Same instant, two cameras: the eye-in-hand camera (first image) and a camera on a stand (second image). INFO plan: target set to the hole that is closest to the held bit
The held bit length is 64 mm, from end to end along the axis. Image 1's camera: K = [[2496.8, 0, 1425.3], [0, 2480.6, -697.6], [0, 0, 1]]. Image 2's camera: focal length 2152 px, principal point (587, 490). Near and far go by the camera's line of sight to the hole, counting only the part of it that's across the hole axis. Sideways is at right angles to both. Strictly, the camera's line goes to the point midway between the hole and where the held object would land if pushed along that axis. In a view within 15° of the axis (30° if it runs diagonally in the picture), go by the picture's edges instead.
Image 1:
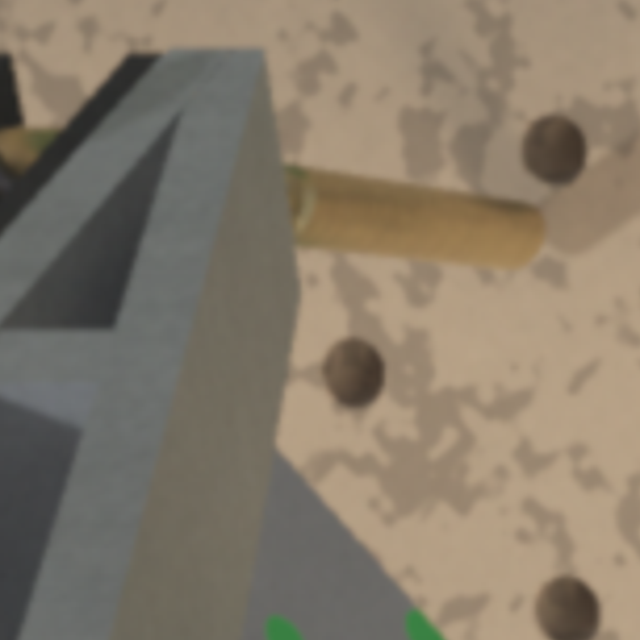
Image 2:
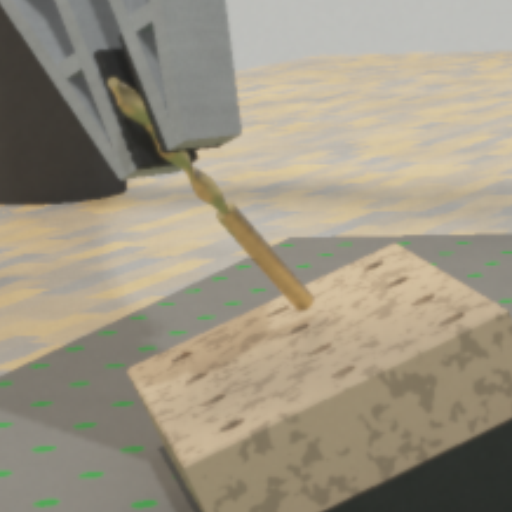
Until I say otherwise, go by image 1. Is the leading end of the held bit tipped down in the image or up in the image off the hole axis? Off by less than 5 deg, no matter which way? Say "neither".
Down

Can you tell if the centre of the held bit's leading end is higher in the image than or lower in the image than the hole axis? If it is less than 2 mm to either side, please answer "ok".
Lower

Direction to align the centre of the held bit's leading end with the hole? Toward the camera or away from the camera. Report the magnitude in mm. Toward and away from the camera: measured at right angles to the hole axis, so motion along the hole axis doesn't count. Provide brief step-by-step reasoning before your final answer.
Image 1: leading end at (518, 235), hole at (553, 151)
Image 2: leading end at (306, 304), hole at (297, 329)
Let g be the gap along the axis, d the offset away from image 1's camera, and s the offset downward in image 1
s ≈ 3.8 mm
In image 1 it looks 4.5 mm out along the axis: 0.56 g + 0.83 d - 0.01 s = 4.5
In image 2 it looks 4.0 mm out along the axis: 0.97 g - 0.04 d + 0.23 s = 4.0
Solving: g = 3.4 mm, d = 3.2 mm
Answer: Toward, 3.2 mm
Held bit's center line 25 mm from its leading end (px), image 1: (312, 208)
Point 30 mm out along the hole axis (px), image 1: (287, 307)
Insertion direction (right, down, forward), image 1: [0.18, 0.02, 0.98]
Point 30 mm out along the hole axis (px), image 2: (237, 198)
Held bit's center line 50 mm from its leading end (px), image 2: (158, 134)
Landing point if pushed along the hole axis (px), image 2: (313, 318)
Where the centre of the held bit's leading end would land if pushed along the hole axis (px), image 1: (543, 219)
